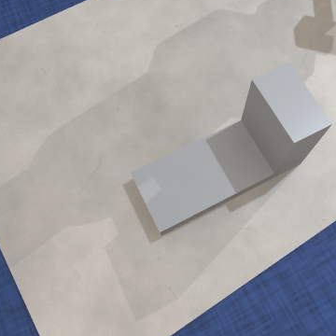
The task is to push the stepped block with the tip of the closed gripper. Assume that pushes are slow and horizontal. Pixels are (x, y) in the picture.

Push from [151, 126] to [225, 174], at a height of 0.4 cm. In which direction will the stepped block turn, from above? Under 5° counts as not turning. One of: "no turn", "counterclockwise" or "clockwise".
counterclockwise
